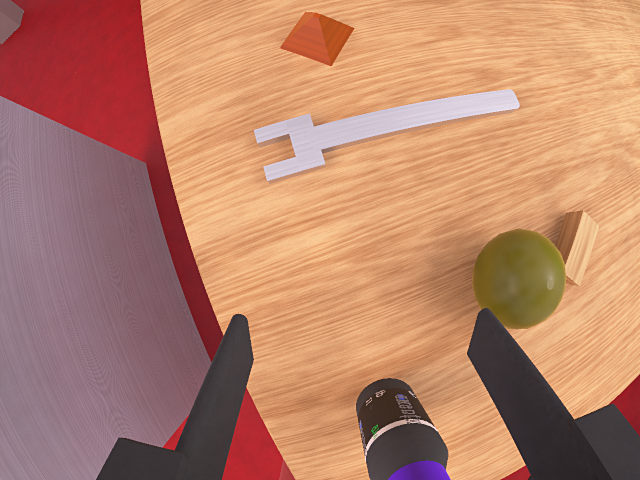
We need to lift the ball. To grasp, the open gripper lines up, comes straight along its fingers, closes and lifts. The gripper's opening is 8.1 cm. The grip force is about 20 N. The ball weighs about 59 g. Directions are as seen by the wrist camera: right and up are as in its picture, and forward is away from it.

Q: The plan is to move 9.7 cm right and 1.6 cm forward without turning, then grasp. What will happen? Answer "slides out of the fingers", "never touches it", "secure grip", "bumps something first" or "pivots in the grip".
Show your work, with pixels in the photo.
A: Open fingertips: (484, 320) and (598, 303)
Their height above the table: 6.0 cm
Way in: clear.
Between the pads: nothing. They close 0.5 cm short of it.
Answer: never touches it

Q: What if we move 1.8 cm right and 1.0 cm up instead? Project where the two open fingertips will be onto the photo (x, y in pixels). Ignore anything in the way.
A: (301, 311) and (511, 302)

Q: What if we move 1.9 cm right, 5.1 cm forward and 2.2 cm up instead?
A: (309, 266) and (460, 264)
